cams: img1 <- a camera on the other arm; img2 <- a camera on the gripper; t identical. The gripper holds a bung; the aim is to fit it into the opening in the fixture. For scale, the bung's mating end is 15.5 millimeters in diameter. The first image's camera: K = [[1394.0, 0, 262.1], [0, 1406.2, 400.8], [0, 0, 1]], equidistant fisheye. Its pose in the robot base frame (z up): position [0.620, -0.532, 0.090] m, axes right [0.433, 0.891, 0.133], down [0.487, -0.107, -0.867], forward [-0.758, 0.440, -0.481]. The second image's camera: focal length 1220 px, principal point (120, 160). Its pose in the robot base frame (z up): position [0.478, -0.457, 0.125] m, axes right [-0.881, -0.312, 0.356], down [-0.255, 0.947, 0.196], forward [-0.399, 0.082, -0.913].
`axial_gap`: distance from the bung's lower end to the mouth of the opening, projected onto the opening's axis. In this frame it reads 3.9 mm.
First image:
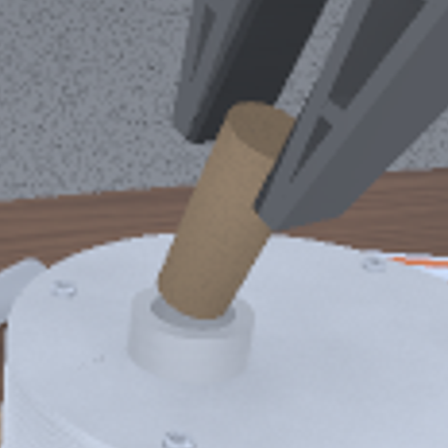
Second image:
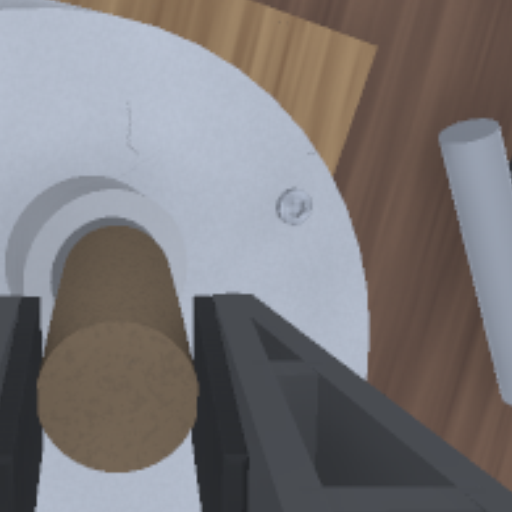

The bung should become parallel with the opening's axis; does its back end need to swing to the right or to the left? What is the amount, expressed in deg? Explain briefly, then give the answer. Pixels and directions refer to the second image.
Tip at (116, 277)
30 mm back along its center line: (117, 368)
If it were straight, that would be at (214, 355)
The difference has a component of 91.4 px to the left
At about 8.66 px/mm, that's 91.4 / 8.66 = 10.6 mm
Its back end leans asin(10.6 / 30) = 21° that way, so its tip points to the right
So: right, 21°

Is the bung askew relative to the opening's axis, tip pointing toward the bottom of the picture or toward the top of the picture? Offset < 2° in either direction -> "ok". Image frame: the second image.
ok

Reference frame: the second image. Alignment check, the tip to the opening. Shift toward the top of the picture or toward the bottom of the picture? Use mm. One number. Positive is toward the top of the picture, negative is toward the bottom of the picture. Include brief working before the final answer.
Tip at (116, 277), opening at (107, 274)
Gap along the axis ≈ 3.9 mm
Pushed straight in, it lands at (106, 268)
Its miss has a component of 6.1 px toward the top of the picture
Scale that way ≈ 7.17 px/mm
Offset = 6.1 / 7.17 = 0.9 mm
So: -0.9

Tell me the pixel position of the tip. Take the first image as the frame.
(192, 292)

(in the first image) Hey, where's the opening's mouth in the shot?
(193, 310)

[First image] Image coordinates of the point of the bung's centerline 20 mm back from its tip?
(233, 210)

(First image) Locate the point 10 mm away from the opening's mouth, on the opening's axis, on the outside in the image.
(199, 260)

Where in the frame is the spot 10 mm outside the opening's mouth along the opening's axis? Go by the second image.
(134, 297)

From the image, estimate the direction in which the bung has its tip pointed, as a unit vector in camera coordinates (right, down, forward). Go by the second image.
[-0.01, -0.23, 0.97]

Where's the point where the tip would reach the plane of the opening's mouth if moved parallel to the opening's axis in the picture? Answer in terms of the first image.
(190, 311)
